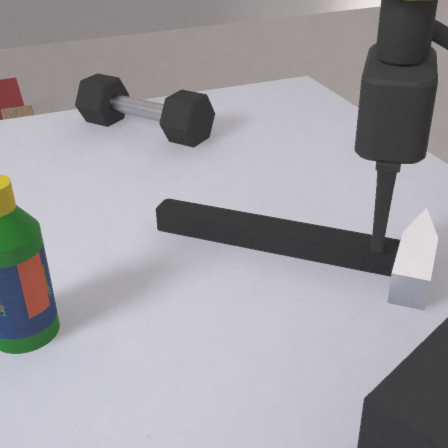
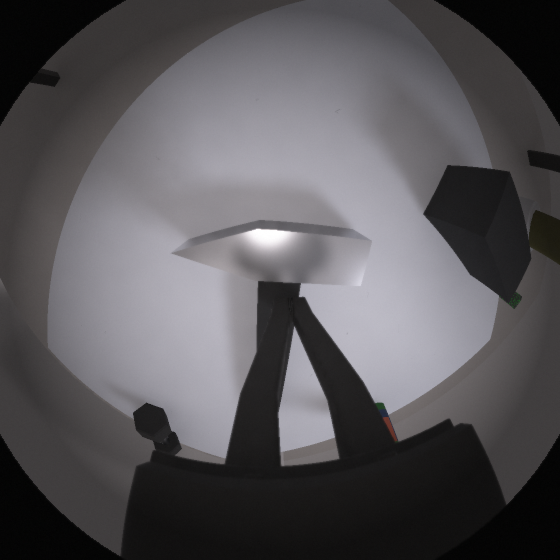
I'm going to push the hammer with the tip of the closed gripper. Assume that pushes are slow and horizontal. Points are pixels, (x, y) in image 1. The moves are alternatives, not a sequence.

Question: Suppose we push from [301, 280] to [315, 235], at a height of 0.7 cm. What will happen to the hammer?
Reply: It slides, and turns clockwise by about 25° (seen from above).

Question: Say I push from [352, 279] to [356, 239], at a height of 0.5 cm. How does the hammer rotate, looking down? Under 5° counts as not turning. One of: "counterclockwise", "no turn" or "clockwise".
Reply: clockwise

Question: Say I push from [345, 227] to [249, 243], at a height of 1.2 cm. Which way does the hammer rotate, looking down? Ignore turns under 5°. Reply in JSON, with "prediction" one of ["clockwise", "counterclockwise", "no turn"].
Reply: {"prediction": "counterclockwise"}

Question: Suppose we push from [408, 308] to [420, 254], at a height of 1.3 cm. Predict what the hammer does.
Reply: It slides, and turns counterclockwise by about 30° (seen from above).

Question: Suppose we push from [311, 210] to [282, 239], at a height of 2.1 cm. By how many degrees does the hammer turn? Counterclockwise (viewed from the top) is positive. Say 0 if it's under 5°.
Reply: 22

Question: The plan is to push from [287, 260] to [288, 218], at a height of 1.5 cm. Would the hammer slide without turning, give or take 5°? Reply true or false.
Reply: false
